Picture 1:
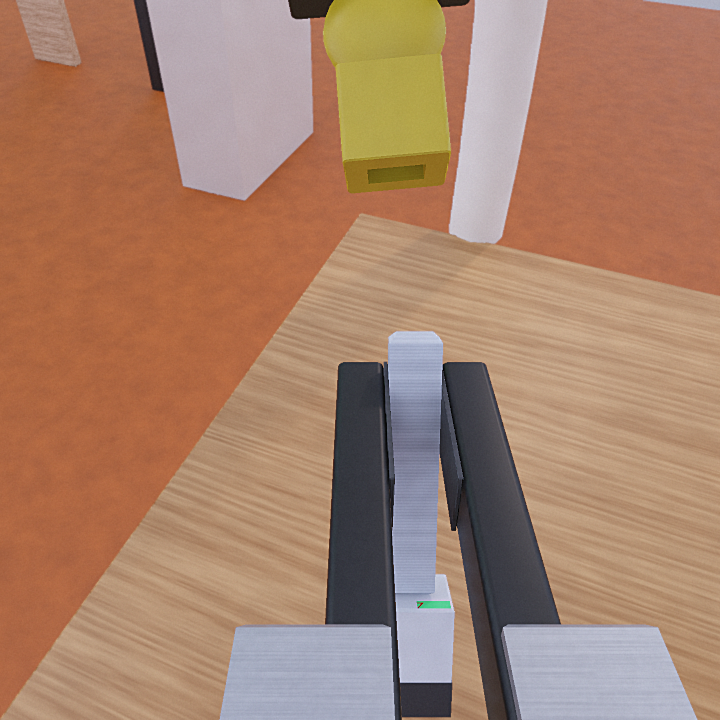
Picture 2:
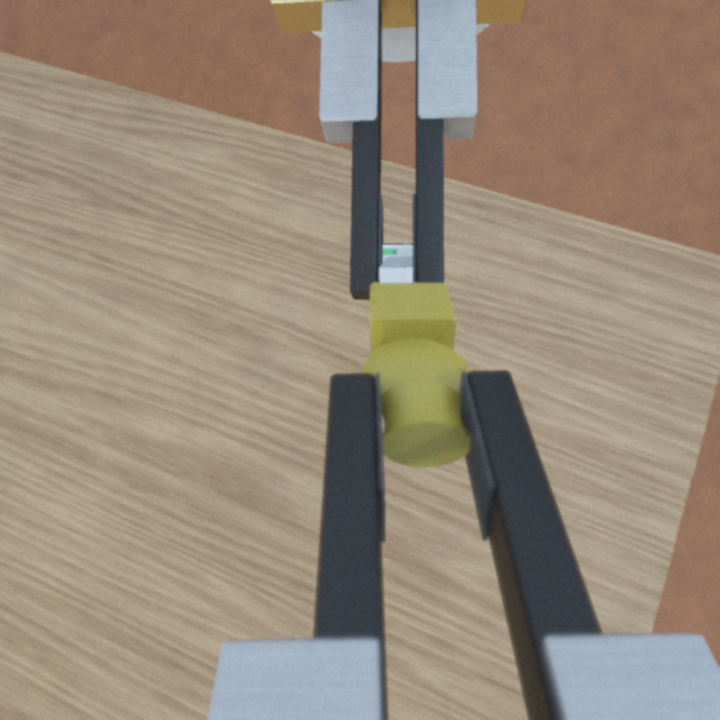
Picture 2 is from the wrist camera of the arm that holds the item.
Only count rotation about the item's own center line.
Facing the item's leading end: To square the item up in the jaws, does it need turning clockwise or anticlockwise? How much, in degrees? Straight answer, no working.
clockwise, 2°

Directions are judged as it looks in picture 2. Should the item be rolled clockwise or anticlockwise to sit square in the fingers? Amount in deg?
anticlockwise, 2°
